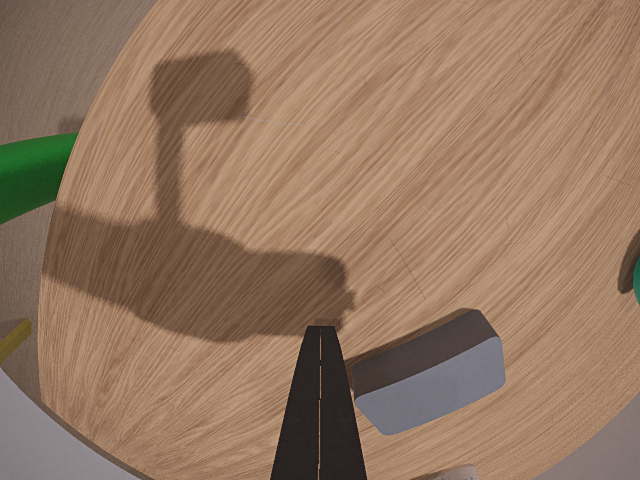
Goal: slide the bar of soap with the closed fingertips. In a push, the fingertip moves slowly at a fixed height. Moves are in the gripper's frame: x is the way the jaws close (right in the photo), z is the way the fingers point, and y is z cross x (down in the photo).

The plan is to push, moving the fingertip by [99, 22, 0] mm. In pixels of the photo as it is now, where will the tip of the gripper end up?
[481, 351]

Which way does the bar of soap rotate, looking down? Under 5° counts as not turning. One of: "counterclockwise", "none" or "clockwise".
clockwise

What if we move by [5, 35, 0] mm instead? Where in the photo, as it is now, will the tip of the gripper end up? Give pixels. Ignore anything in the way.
[328, 376]
